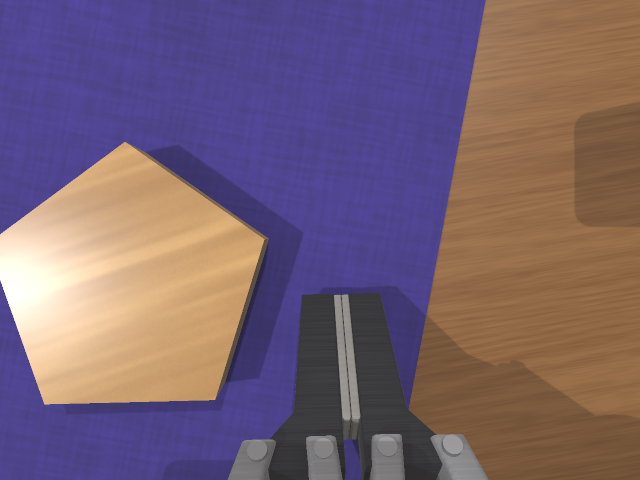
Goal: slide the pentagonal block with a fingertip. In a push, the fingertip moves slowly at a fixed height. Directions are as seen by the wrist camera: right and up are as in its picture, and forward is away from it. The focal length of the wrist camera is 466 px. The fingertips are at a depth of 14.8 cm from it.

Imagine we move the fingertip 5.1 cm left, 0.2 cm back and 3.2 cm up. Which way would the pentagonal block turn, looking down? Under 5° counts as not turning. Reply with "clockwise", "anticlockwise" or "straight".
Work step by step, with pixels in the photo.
The push goes from (340, 306) to (179, 205).
In the photo, it goes mostly left.
The center of mass is at (138, 283).
The push's line passes above the center of mass.
Pushing left, above the center of mass, turns it counterclockwise.
Answer: anticlockwise
